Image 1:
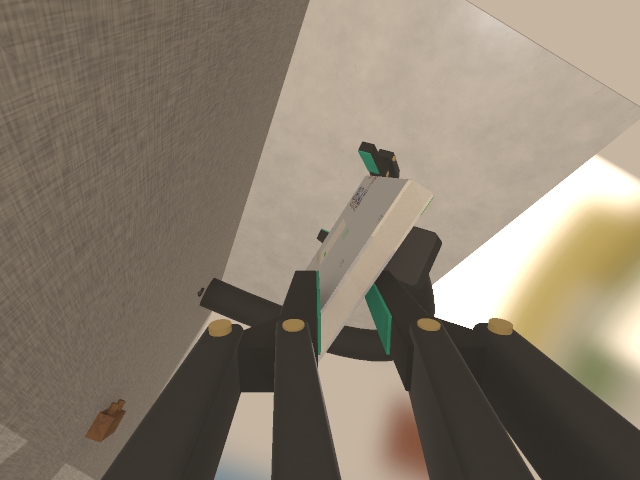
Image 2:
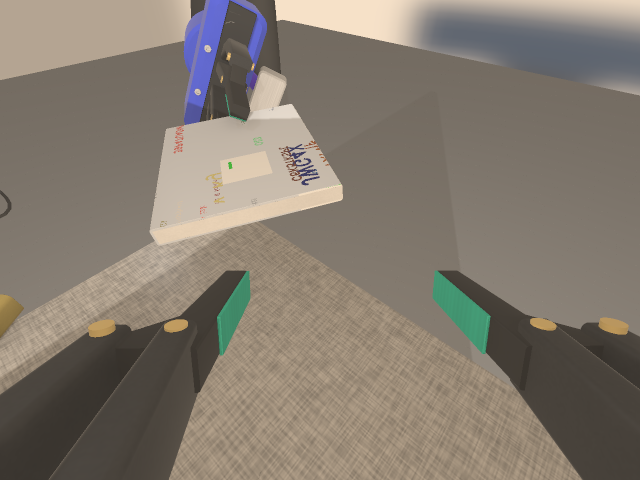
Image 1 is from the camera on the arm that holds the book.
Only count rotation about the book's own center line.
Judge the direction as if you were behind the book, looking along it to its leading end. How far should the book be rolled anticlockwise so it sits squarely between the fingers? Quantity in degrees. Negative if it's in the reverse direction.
31
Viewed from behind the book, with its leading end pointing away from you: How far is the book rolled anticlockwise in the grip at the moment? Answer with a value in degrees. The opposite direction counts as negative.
-31
